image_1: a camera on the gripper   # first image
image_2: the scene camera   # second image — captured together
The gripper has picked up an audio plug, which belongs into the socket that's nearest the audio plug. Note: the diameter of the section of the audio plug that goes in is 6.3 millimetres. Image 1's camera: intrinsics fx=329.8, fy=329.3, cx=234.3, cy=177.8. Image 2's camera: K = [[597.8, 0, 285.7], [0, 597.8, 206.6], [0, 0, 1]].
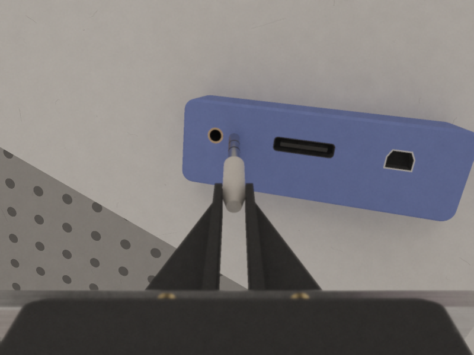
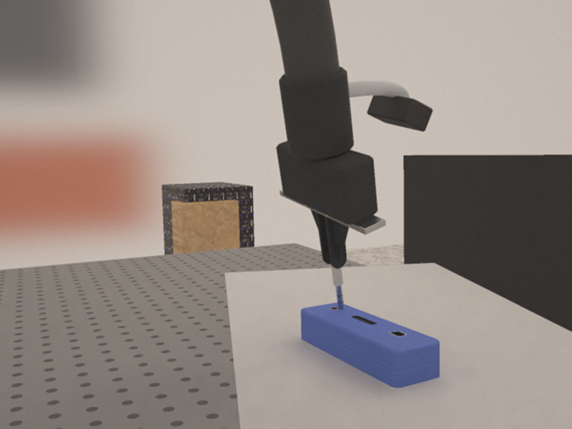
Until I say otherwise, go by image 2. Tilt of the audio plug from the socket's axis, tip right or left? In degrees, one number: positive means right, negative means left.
5
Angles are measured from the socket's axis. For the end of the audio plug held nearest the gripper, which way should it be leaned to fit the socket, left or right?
right
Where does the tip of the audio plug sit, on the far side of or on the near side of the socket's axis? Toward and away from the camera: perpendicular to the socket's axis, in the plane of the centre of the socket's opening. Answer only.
Near side
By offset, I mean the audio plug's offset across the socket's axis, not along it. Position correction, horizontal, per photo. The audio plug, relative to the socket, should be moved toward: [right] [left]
Left
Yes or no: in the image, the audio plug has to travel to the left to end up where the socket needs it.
Yes
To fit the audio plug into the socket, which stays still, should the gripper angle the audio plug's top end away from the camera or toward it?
Angle the top end 19 degrees away from the camera.
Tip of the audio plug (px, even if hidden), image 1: (234, 137)
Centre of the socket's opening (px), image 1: (215, 135)
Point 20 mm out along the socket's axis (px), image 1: (205, 142)
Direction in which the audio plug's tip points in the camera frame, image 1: [0.00, -0.56, 0.83]
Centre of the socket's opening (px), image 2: (334, 308)
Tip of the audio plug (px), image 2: (341, 308)
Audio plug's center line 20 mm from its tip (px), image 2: (339, 291)
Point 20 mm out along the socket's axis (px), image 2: (334, 289)
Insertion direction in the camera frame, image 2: [0.02, 1.00, 0.09]
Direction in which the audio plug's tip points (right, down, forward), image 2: [0.14, 0.90, 0.41]
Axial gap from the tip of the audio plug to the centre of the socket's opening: 2.2 mm
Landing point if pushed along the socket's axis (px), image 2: (341, 310)
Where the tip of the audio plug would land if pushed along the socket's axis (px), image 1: (234, 136)
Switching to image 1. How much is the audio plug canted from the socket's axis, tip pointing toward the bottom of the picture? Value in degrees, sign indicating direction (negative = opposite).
-16
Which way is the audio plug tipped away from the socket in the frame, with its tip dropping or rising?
rising
